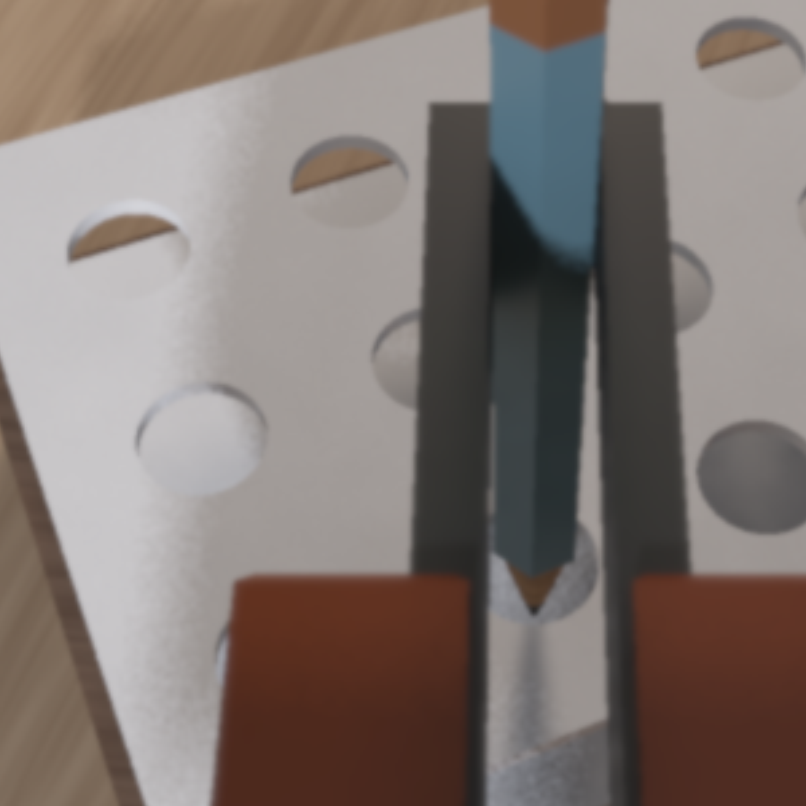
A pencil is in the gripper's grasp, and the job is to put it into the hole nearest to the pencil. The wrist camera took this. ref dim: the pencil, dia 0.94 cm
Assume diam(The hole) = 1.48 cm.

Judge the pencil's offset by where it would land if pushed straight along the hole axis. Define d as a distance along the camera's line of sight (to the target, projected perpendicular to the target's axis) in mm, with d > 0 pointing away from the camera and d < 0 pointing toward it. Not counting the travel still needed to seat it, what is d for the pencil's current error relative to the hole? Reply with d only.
-6
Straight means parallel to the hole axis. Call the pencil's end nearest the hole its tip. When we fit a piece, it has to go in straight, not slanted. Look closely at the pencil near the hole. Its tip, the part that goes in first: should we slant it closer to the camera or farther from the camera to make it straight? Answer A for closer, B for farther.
B
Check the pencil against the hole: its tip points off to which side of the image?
Right
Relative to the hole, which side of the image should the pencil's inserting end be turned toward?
Left
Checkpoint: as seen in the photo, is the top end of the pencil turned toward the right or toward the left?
left
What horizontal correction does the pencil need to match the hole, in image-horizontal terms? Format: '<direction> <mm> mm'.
left 1 mm
